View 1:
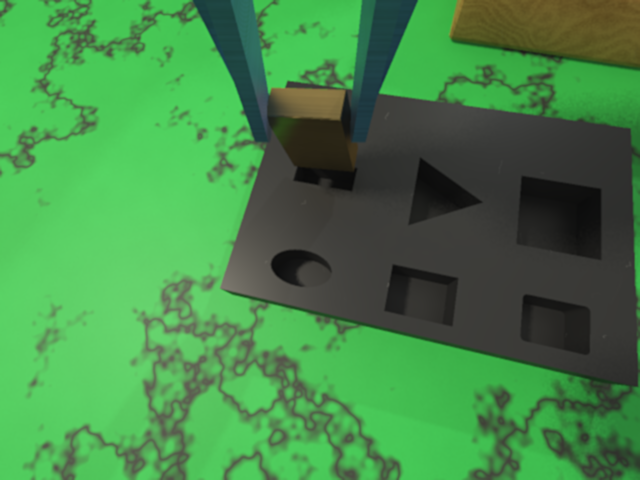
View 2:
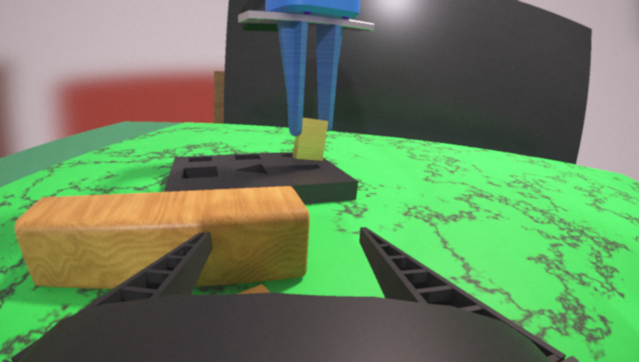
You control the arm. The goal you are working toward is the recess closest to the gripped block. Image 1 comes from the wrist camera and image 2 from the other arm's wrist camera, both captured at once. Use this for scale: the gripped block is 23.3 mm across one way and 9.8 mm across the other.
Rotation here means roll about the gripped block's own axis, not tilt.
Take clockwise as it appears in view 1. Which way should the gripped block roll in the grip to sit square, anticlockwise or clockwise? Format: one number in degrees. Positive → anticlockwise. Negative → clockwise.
11

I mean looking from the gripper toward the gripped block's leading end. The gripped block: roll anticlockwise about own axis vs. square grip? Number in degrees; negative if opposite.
-11

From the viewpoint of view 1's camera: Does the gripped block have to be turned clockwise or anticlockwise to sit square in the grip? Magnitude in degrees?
11° anticlockwise

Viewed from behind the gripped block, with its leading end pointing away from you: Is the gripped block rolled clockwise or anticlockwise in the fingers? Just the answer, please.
clockwise
